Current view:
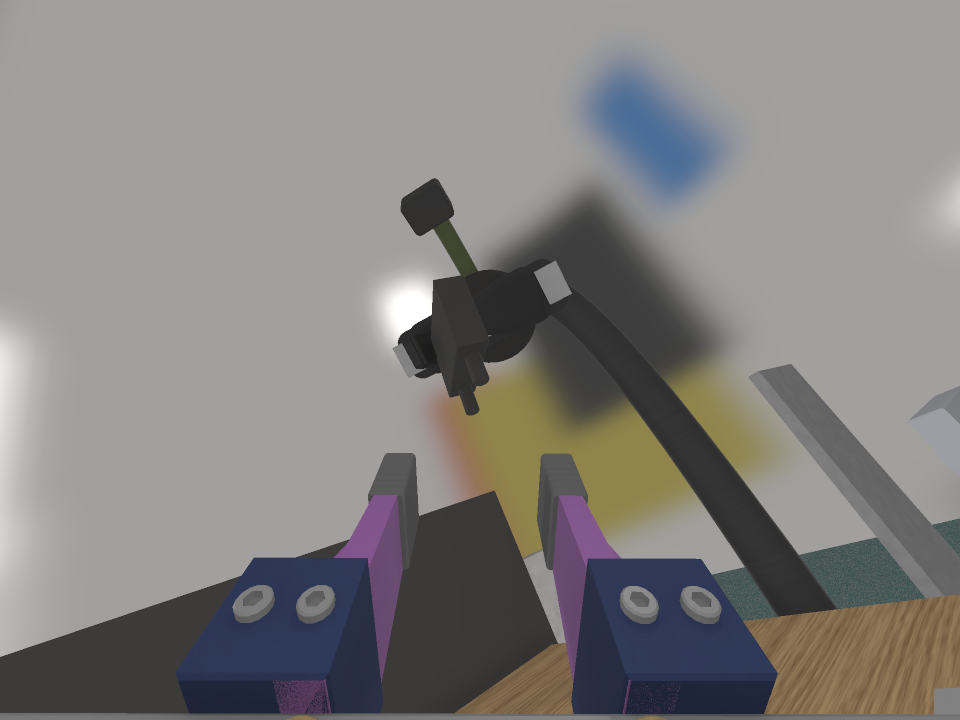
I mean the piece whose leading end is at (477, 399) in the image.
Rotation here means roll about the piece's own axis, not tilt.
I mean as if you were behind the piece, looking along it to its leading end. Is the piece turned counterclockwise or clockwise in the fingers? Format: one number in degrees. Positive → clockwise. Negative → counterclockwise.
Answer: -30
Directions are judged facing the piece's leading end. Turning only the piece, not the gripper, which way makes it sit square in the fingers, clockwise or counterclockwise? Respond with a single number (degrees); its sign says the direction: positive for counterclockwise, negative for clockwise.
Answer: 30
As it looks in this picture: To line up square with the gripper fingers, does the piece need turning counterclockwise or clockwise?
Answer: counterclockwise
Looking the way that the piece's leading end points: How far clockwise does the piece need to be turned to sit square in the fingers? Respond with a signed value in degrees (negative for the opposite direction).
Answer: 30
